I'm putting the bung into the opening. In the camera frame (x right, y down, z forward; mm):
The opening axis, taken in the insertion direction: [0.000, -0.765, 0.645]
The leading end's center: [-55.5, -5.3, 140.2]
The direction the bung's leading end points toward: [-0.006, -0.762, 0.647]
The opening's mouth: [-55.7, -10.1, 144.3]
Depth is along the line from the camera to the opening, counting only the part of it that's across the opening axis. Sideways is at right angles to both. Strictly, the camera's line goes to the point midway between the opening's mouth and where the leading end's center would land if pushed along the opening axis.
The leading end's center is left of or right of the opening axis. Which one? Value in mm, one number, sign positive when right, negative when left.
0.1
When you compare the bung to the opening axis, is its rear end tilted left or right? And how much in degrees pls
0°
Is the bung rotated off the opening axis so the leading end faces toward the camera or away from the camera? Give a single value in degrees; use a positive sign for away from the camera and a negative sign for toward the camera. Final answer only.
0
